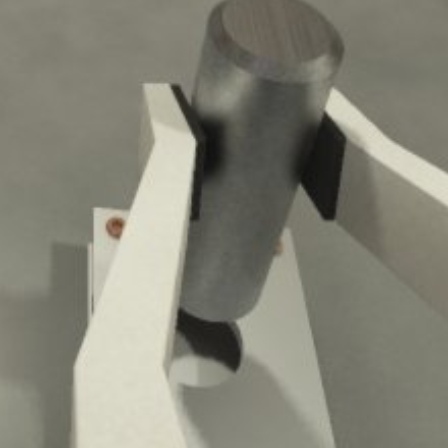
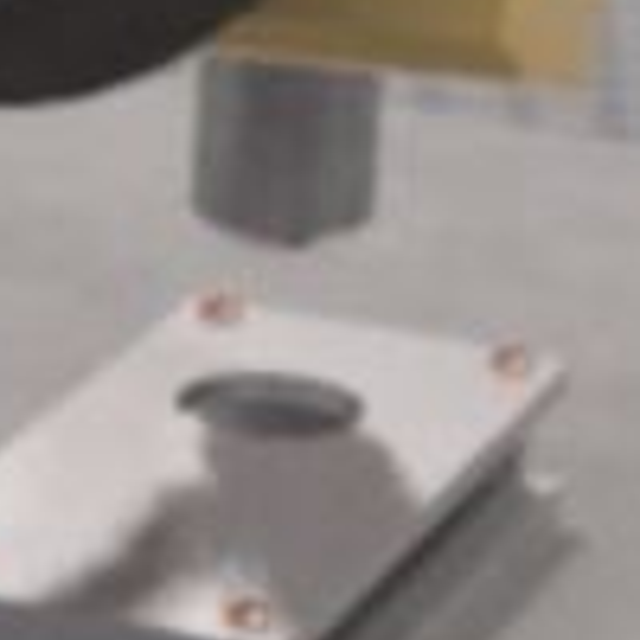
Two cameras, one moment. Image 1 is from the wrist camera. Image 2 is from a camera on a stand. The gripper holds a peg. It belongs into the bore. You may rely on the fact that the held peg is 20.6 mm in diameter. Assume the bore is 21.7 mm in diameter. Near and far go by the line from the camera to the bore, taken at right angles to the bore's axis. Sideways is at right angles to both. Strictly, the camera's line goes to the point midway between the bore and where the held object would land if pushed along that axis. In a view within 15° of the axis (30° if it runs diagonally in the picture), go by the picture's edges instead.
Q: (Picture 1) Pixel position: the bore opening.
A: (191, 335)
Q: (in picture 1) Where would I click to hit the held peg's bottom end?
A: (207, 278)
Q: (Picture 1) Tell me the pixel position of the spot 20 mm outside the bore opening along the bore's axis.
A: (206, 283)
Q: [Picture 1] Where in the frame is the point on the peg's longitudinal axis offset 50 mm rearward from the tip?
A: (254, 108)
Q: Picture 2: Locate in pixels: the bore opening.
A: (270, 404)
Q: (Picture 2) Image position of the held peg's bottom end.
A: (281, 224)
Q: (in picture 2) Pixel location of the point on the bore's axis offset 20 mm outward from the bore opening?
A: (280, 236)
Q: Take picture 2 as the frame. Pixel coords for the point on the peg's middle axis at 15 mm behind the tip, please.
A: (289, 95)
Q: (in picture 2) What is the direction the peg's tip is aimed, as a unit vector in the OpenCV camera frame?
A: [-0.02, 0.92, 0.40]
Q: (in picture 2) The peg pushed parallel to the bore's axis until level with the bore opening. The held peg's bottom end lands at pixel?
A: (270, 404)
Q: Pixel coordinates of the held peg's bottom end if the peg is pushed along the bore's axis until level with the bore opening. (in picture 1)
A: (191, 335)
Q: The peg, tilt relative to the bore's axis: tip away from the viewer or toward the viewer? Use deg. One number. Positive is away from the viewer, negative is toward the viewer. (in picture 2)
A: 0
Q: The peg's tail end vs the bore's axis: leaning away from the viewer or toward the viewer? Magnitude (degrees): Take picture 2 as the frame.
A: 0 deg
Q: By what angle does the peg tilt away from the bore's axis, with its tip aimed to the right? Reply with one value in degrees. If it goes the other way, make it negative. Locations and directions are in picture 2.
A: 0
